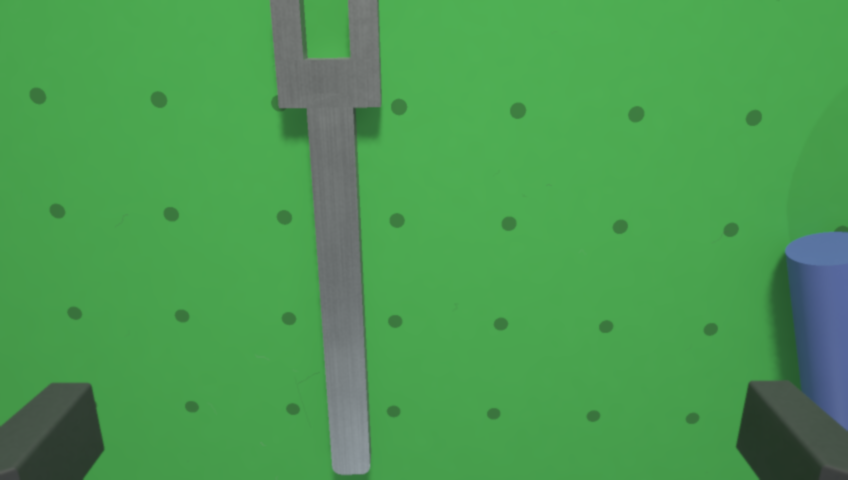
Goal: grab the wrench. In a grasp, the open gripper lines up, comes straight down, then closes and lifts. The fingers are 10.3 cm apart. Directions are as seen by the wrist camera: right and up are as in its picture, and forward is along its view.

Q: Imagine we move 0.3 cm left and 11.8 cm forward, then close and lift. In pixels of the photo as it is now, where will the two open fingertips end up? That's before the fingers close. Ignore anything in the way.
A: (263, 323) and (561, 322)

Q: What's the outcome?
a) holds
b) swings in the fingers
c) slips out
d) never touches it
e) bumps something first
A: a
